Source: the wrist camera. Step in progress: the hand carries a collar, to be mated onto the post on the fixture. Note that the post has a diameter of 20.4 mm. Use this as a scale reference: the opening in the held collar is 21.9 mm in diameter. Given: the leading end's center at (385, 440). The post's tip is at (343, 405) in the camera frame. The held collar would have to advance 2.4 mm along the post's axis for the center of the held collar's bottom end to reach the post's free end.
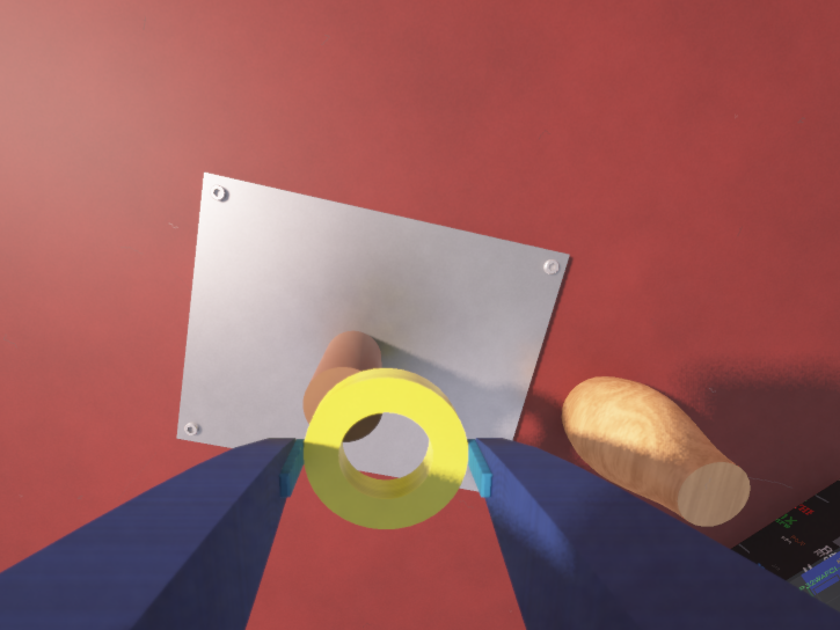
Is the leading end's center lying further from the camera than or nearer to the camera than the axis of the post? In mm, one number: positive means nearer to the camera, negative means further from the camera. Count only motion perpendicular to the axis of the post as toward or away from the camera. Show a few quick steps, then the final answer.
Leading end at (385, 440), post at (343, 405)
Gap along the axis ≈ 2.4 mm
Pushed straight on, it lands at (385, 436)
Its miss has a component of 28.1 px further from the camera
Scale that way ≈ 3.63 px/mm
Offset = 28.1 / 3.63 = 7.7 mm
So: -7.7
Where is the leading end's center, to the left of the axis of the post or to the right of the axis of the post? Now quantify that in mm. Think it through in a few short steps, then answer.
Leading end at (385, 440), post at (343, 405)
Gap along the axis ≈ 2.4 mm
Pushed straight on, it lands at (385, 436)
Its miss has a component of 44.1 px to the right
Scale that way ≈ 3.92 px/mm
Offset = 44.1 / 3.92 = 11.2 mm
So: right, 11.2 mm
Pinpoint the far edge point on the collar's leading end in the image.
(380, 507)
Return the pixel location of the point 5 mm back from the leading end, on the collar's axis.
(385, 450)
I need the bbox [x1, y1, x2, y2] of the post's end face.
[302, 367, 383, 442]
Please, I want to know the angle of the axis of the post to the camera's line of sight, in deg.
23°
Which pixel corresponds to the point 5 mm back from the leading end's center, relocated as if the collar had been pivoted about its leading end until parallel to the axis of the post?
(386, 450)
